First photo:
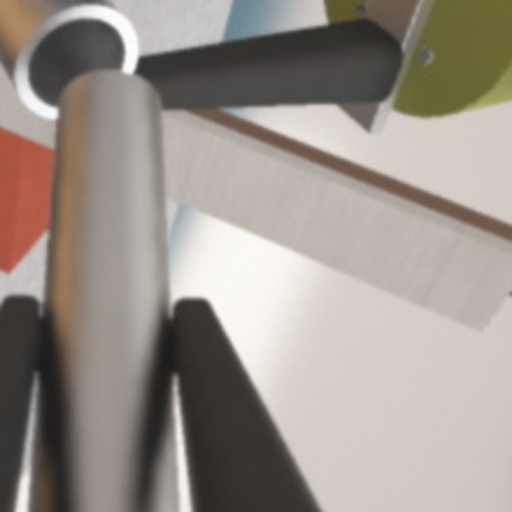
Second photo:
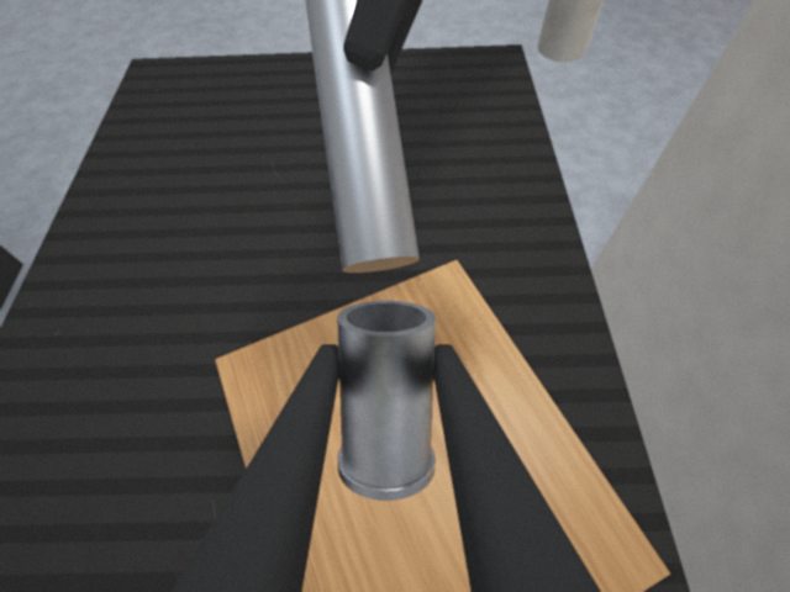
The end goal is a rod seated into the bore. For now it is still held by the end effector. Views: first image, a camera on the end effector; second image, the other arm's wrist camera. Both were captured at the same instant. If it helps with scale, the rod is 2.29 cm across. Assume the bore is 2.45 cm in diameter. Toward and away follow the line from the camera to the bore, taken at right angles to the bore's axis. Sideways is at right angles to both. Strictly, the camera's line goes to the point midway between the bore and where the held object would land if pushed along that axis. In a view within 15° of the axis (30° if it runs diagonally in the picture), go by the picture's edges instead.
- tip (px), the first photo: (109, 110)
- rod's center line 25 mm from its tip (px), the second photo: (368, 183)
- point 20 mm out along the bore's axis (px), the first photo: (112, 113)
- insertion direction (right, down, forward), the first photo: [-0.41, -0.61, 0.68]
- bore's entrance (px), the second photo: (386, 316)
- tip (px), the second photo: (380, 264)
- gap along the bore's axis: 16.6 mm
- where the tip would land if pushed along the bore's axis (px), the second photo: (381, 317)
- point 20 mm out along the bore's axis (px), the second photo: (386, 252)
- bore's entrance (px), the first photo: (77, 64)
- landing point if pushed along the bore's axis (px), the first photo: (81, 70)
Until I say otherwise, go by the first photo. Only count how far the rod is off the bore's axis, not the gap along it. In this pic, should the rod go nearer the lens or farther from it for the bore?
Nearer
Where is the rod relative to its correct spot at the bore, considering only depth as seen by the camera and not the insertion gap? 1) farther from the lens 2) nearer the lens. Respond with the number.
1
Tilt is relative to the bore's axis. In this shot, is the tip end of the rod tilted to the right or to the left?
It's tilted to the right.
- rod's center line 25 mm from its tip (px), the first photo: (108, 195)
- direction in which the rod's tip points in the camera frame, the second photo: [0.14, 0.98, -0.11]
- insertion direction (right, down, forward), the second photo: [0.00, 0.96, 0.29]
